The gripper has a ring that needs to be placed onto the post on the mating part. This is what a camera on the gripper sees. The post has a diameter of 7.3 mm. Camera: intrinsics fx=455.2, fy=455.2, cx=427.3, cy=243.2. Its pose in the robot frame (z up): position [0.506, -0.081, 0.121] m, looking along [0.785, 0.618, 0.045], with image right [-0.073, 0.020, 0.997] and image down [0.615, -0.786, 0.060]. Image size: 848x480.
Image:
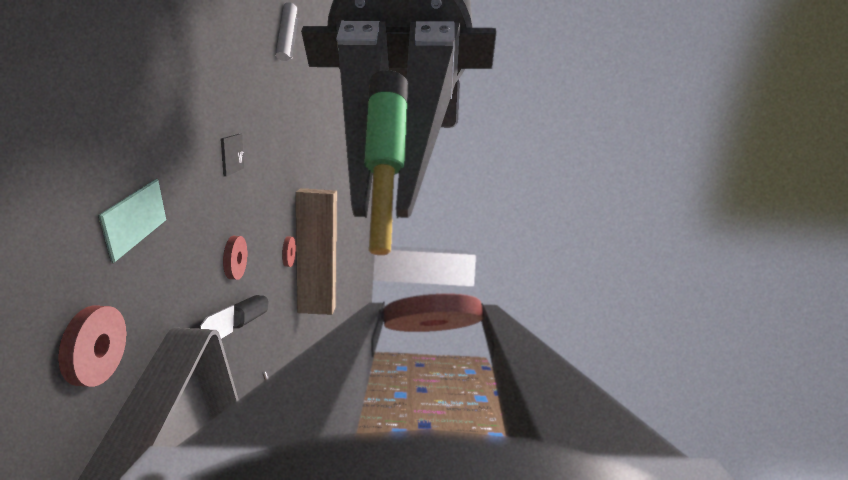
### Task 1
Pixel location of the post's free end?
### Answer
(379, 252)
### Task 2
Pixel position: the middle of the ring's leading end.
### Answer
(432, 305)
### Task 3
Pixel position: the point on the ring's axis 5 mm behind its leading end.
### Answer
(433, 321)
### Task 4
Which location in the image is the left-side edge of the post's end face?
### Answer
(370, 252)
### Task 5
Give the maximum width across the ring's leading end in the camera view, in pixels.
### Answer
97 px
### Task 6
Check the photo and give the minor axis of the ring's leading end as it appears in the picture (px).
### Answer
22 px
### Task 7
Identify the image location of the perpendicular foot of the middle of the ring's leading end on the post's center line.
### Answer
(376, 305)
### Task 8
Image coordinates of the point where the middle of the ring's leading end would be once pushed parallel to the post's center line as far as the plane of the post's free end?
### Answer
(433, 252)
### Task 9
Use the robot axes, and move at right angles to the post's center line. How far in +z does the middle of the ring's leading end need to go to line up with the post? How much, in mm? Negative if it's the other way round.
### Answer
-17.4
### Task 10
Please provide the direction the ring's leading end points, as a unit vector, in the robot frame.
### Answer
[-0.29, 0.95, -0.11]
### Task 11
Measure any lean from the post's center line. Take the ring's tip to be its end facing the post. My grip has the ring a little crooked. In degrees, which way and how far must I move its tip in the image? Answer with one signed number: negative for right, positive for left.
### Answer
-5°
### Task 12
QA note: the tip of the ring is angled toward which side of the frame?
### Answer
Left
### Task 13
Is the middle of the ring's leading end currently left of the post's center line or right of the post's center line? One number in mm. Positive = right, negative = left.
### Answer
+17.4
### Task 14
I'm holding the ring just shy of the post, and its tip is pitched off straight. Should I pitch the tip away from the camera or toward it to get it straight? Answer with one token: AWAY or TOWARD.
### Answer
TOWARD
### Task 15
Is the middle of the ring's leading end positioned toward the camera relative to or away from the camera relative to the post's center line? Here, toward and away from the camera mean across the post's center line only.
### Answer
toward
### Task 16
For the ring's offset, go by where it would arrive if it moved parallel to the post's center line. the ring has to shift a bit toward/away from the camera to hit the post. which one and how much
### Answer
away, 2.3 mm
